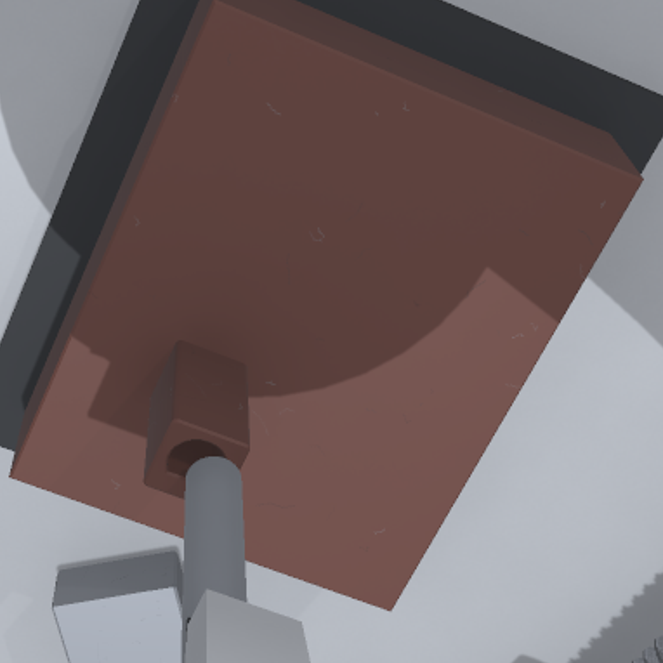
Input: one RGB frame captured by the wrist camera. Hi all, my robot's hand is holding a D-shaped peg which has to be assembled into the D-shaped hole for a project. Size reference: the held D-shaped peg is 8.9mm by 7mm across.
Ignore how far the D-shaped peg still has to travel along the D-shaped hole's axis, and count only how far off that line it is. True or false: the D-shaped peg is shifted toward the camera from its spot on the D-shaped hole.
False
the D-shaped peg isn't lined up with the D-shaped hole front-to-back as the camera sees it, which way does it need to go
forward, toward the camera
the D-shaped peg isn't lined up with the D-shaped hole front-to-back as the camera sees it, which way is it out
back, away from the camera
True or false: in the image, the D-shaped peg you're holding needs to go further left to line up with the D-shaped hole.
True
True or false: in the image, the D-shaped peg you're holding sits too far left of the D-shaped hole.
False
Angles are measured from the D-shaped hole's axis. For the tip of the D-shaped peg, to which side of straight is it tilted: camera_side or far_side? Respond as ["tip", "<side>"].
["tip", "far_side"]
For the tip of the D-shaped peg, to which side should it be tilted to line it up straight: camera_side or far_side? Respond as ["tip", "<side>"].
["tip", "camera_side"]
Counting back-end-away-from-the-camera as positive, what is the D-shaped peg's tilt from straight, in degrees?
-2.1 degrees
